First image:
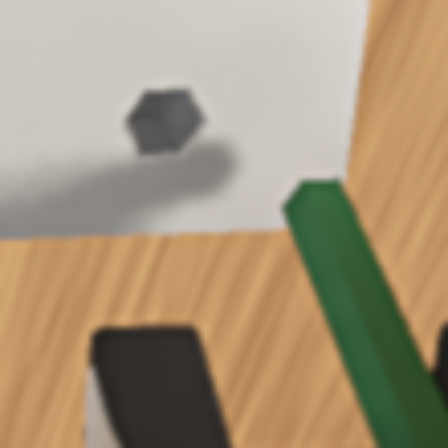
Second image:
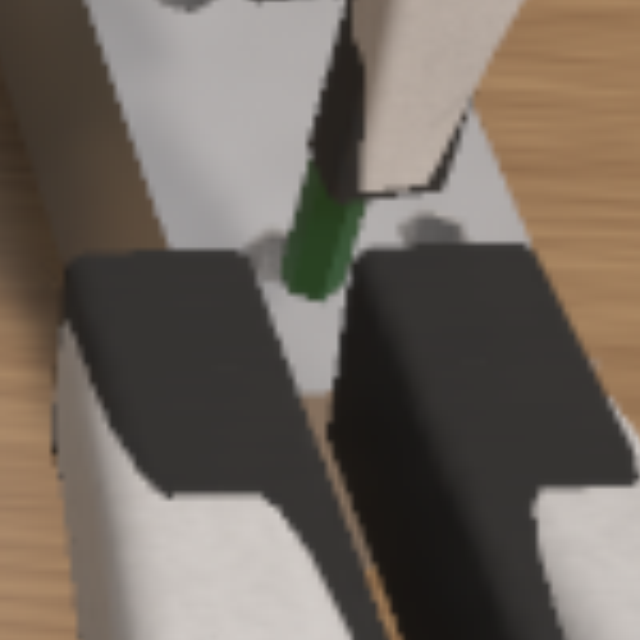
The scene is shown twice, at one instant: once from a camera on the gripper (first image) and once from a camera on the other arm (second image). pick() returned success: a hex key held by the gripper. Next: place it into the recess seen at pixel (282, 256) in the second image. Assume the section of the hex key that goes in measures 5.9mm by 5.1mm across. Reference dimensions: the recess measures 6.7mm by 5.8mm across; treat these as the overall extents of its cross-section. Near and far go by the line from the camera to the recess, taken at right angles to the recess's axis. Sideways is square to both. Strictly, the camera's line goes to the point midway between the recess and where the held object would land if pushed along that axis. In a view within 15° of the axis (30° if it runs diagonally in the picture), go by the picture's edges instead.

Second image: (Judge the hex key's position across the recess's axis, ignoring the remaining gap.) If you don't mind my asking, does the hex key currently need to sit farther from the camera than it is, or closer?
farther
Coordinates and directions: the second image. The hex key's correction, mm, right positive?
-3 mm
